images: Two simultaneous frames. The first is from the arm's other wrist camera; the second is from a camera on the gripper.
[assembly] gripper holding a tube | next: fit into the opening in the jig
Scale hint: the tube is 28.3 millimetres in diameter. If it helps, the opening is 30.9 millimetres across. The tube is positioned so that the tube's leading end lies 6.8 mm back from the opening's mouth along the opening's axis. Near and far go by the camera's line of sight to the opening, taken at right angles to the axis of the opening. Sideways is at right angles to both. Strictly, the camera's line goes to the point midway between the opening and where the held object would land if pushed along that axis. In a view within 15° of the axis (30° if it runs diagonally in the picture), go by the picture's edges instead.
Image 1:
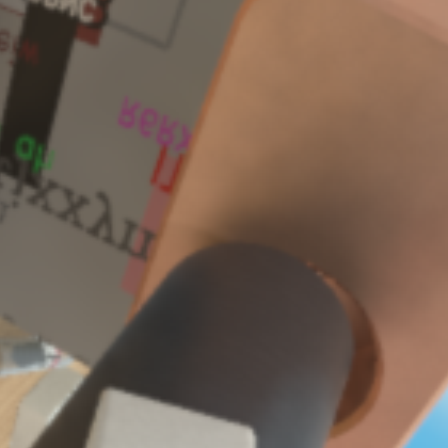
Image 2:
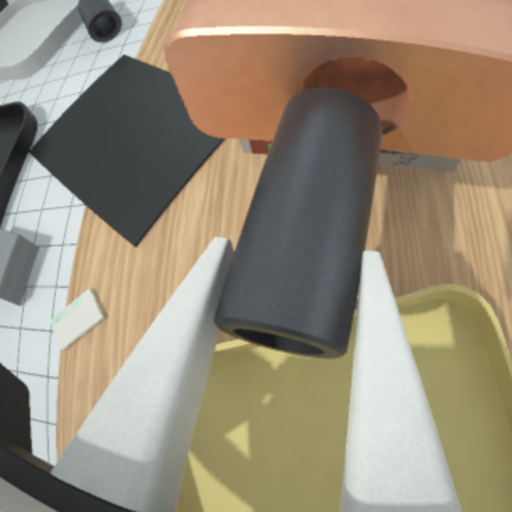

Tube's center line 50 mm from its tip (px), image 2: x=289, y=298
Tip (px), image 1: x=250, y=338
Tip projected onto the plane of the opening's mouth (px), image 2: x=334, y=108
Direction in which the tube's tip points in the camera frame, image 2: [0.20, -0.87, 0.45]
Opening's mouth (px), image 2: x=354, y=102
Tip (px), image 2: x=332, y=125
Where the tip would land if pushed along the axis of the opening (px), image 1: x=266, y=313
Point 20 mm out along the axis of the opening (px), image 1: x=220, y=436
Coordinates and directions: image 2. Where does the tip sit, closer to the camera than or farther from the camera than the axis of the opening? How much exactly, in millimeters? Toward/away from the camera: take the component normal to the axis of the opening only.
Farther, 3.3 mm
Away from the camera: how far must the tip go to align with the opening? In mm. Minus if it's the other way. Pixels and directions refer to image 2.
-3.3
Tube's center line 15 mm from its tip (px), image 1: x=217, y=397
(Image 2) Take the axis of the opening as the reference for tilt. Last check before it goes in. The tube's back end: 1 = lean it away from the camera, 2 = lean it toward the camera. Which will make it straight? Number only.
1
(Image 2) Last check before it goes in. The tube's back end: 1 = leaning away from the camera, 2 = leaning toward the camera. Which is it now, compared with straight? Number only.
2
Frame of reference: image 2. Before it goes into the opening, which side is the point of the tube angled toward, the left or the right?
It's angled toward the right.
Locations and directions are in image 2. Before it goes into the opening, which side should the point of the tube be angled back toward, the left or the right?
It should be angled back toward the left.
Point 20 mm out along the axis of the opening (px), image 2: x=350, y=159
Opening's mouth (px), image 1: x=271, y=352
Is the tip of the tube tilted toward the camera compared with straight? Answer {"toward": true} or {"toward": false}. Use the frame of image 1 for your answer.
{"toward": false}
